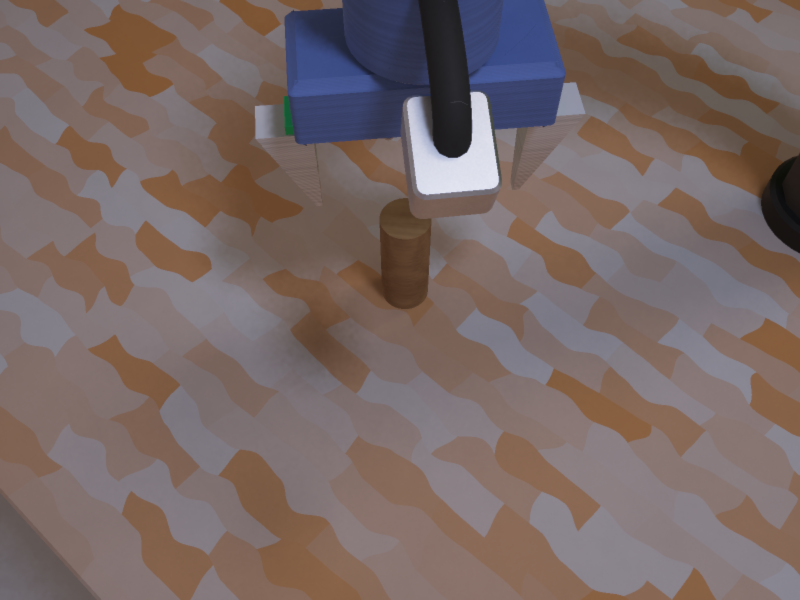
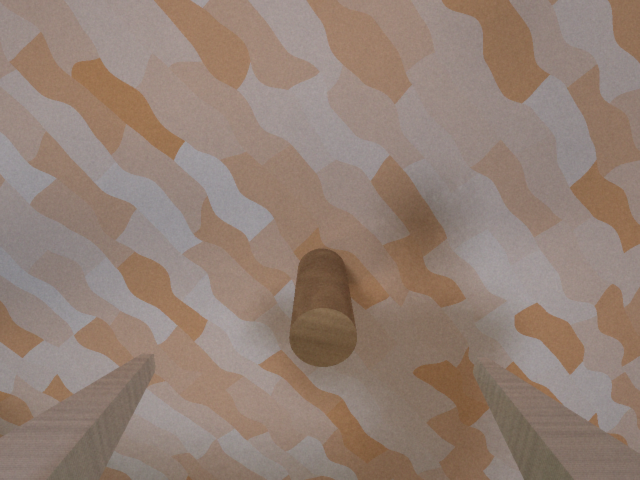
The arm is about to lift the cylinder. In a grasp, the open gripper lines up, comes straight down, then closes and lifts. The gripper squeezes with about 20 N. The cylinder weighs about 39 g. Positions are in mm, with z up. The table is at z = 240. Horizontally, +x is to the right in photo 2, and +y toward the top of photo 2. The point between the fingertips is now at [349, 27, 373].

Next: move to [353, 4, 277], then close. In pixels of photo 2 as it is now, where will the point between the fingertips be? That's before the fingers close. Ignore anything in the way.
[322, 294]

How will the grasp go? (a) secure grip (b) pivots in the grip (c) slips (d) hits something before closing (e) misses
a
